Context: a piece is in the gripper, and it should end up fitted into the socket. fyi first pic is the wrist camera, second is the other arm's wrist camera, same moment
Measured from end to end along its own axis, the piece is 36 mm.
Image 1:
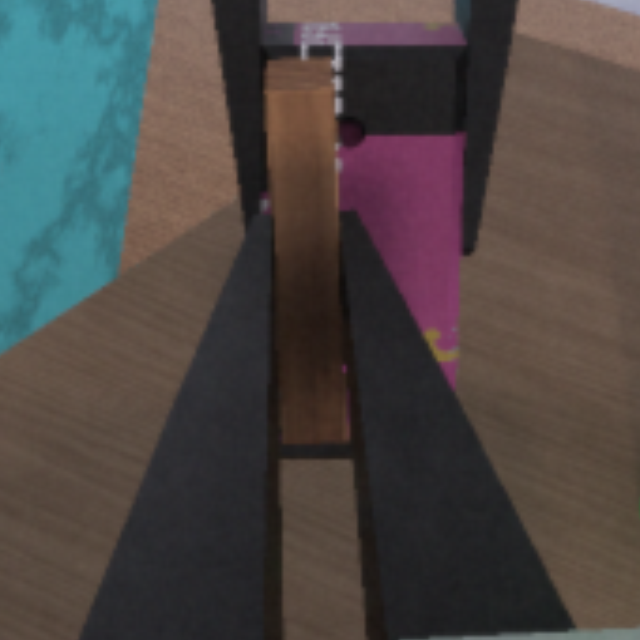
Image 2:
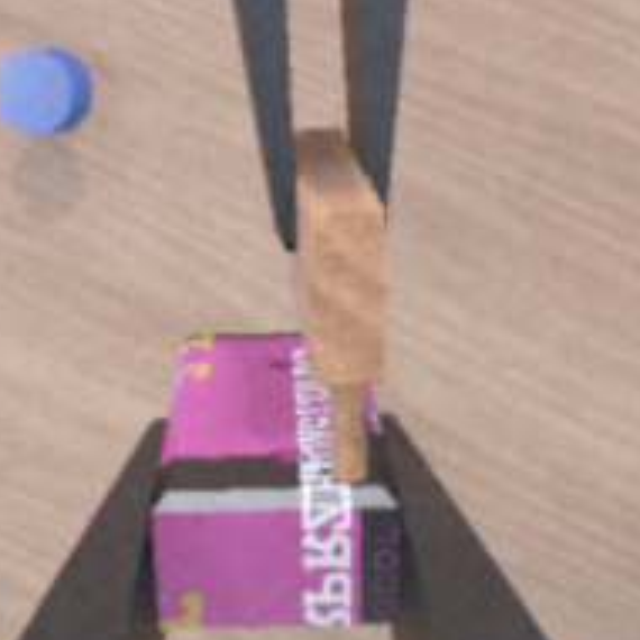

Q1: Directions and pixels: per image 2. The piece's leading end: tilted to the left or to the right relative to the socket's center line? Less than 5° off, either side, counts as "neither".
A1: neither
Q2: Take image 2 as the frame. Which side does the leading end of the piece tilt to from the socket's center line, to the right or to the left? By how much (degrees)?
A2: Right, 1°
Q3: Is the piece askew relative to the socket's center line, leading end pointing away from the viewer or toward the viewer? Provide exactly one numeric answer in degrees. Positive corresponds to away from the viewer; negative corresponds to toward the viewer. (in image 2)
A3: 2
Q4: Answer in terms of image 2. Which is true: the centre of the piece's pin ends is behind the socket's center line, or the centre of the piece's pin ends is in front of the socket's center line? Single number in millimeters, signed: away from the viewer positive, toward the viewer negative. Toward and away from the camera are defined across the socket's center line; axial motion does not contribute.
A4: -8
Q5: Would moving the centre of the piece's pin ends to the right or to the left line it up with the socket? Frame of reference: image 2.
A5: Left
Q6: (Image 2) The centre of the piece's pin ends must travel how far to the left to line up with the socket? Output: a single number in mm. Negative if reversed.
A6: 7
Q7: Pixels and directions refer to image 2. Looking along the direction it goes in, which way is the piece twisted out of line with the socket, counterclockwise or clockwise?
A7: It's twisted 2° counterclockwise out of line.
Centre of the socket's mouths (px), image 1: (348, 248)
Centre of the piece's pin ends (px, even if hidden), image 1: (305, 194)
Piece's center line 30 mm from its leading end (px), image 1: (307, 259)
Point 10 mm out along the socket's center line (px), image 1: (349, 271)
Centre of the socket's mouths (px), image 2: (286, 405)
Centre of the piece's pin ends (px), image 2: (334, 421)
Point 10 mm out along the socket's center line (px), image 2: (284, 339)
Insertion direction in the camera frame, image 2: [0.03, 0.93, 0.35]
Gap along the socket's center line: 1 mm
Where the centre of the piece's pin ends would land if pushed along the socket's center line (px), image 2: (334, 426)
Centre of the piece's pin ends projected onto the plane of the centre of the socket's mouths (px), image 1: (305, 193)
